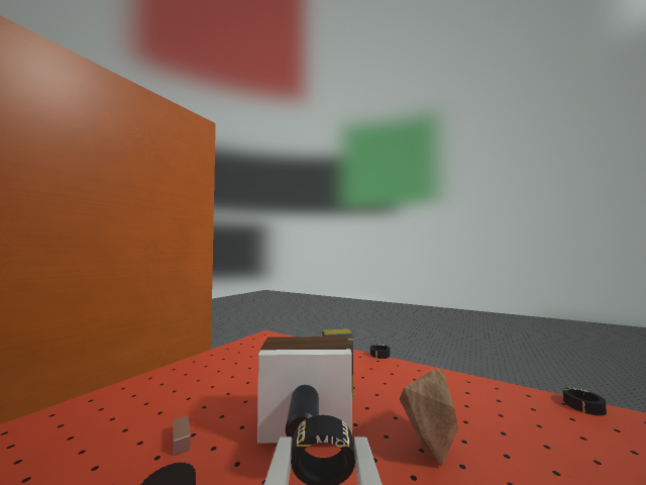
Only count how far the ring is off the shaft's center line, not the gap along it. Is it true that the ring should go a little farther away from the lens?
Yes
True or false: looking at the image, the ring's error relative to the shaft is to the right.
True
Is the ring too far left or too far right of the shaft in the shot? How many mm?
Right, 13.4 mm
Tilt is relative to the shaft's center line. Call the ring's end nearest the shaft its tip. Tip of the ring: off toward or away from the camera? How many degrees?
Toward, 13.5°
